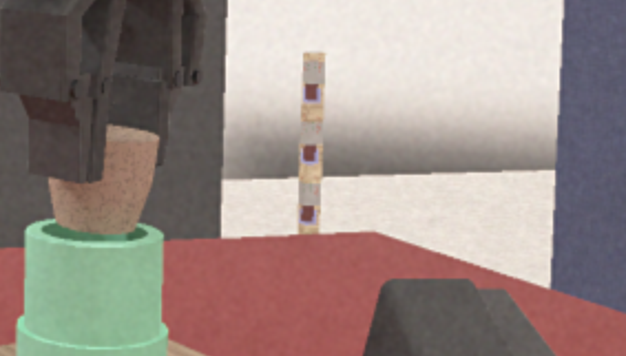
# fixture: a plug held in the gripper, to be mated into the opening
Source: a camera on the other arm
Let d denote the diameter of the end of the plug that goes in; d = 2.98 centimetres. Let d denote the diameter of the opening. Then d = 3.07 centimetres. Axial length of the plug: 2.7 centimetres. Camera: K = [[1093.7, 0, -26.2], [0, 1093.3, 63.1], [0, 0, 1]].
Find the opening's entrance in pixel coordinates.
(94, 230)
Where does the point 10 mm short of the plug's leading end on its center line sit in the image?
(98, 189)
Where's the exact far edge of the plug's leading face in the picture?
(95, 215)
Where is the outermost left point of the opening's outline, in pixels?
(40, 228)
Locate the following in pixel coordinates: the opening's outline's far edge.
(94, 220)
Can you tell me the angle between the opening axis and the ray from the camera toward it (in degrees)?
78.3°
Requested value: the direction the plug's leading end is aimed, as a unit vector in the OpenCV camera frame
[-0.08, 0.99, 0.10]
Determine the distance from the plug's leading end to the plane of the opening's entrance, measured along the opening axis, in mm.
2.0 mm
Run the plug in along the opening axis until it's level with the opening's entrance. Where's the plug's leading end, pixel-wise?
(95, 230)
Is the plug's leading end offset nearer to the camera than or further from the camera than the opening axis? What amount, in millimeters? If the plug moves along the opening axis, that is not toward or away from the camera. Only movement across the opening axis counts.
Unclear from this view: probably between 3.0 mm nearer and 10.0 mm further. I'd look again from closer, or from another side.
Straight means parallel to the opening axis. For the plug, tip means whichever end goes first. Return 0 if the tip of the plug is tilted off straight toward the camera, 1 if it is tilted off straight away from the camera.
1
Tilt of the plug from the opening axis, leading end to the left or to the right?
Left
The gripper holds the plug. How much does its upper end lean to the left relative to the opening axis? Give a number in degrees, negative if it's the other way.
-3.7
